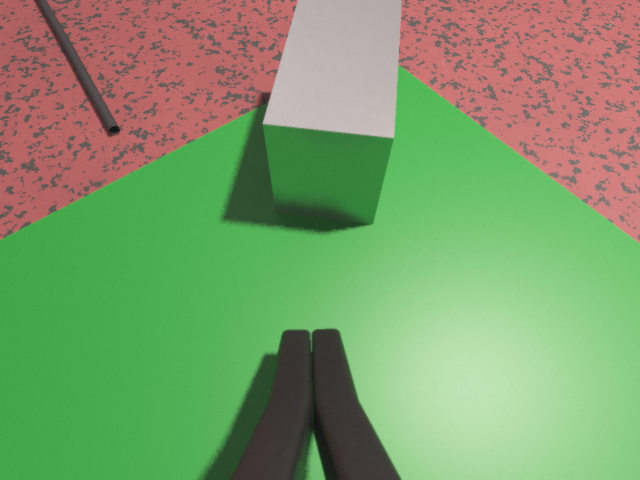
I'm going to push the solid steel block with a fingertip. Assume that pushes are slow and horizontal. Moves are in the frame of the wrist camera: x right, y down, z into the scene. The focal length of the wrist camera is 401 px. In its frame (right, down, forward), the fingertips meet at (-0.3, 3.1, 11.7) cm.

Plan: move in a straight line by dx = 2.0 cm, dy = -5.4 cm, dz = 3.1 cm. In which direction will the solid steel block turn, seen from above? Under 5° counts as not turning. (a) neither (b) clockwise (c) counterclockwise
c

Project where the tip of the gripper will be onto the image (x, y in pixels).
(366, 179)

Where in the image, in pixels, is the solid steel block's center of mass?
(337, 109)

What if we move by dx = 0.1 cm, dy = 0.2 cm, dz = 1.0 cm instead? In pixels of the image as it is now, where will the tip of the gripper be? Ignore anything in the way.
(315, 346)

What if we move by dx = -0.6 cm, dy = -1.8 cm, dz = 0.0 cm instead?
(290, 284)

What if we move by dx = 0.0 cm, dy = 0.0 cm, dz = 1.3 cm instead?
(312, 336)

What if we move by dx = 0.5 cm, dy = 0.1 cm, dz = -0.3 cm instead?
(327, 355)

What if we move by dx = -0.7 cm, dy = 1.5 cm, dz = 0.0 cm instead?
(288, 398)
